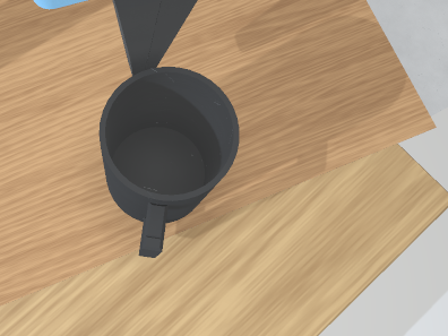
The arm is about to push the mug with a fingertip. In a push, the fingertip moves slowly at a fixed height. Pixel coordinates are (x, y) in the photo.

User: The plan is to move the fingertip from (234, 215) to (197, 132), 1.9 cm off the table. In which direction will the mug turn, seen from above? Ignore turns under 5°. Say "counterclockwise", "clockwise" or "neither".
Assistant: counterclockwise

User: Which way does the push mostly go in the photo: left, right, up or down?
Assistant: up
